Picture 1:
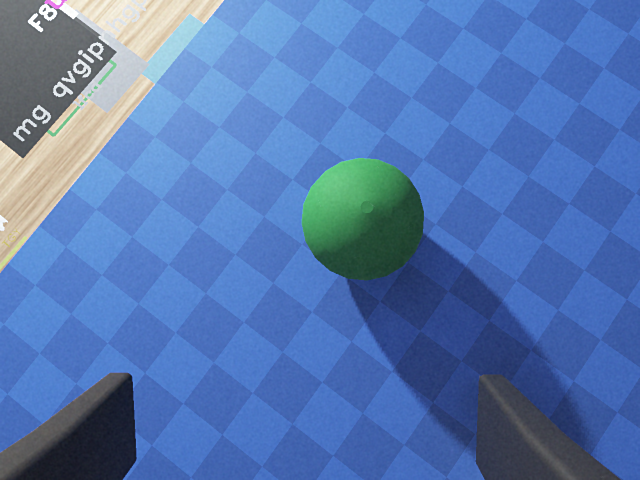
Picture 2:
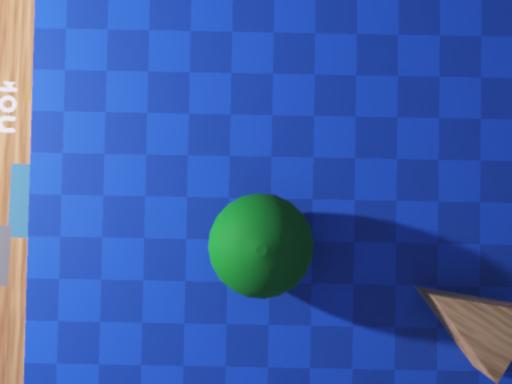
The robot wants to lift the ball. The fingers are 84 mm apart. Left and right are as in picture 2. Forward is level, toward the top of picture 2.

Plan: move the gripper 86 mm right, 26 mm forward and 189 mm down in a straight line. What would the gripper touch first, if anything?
The triangular block
